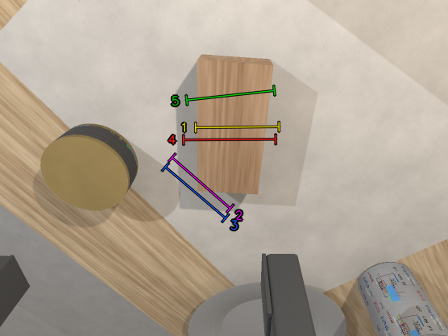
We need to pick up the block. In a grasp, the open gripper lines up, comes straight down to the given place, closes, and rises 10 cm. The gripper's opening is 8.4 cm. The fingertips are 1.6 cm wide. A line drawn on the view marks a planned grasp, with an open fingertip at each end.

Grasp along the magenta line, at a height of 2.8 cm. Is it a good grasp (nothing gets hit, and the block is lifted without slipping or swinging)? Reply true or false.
false
